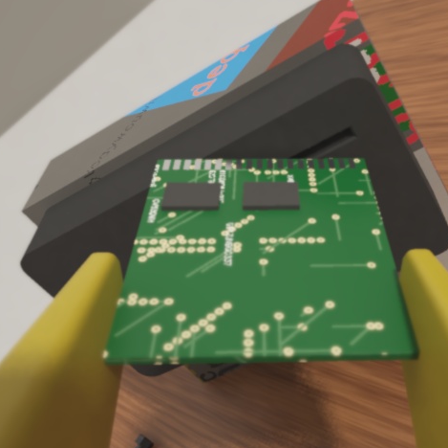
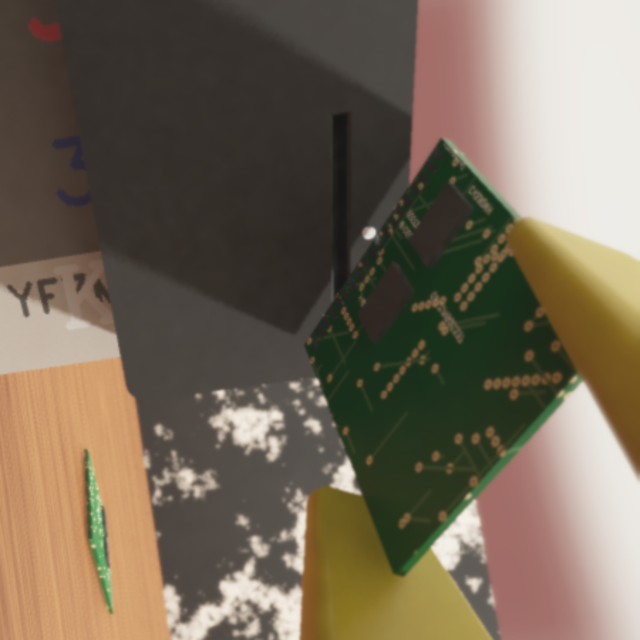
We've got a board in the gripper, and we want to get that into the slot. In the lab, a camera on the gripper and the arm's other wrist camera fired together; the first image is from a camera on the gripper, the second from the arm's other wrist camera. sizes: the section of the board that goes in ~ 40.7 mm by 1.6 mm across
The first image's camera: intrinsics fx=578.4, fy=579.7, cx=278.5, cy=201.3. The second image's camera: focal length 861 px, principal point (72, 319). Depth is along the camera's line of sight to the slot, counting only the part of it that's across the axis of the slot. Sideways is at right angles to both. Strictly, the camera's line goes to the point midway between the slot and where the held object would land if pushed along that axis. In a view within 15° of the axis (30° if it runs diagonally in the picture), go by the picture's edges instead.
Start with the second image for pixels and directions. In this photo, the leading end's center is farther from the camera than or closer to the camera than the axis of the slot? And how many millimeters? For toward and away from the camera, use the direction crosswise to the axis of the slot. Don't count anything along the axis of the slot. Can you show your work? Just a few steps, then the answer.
The second image: leading end at (371, 250), slot at (340, 236)
The first image: leading end at (261, 162), slot at (262, 179)
Let g be the gap along the axis, d the offset away from the second image's camera, and s the offset to the right in the second image
s ≈ 3.0 mm
In the second image it looks 4.2 mm out along the axis: 0.56 g + 0.83 d - 0.02 s = 4.2
In the first image it looks -3.4 mm out along the axis: 0.54 g - 0.69 d - 0.48 s = -3.4
Solving: g = 1.6 mm, d = 4.1 mm
Answer: farther, 4.1 mm
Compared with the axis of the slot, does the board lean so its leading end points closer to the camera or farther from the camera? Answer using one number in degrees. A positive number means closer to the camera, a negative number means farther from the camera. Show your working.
If it were straight, the board would be seen about 35° from end-on
It's seen about 35° from end-on
Its rear end leans 35 - 35 = 0°
Answer: 0
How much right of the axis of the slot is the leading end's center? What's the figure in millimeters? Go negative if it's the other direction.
3.0
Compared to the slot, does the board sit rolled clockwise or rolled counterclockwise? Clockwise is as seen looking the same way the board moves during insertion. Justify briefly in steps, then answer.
Across its leading end, its midline runs from (308, 344) to (444, 139)
Matched to the slot, that would run from (368, 349) to (373, 133)
So it's rolled about 31° clockwise
Answer: clockwise
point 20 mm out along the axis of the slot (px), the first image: (262, 240)
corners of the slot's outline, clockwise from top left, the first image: (177, 218), (349, 128), (354, 137), (183, 224)
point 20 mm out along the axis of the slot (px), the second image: (378, 305)
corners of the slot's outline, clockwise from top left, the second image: (333, 116), (348, 114), (347, 337), (334, 339)
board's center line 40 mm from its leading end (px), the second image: (467, 414)
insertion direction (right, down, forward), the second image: [-0.01, -0.57, 0.82]
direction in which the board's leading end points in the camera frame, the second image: [-0.01, -0.57, 0.82]
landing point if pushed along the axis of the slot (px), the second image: (368, 245)
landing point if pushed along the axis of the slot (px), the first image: (261, 158)
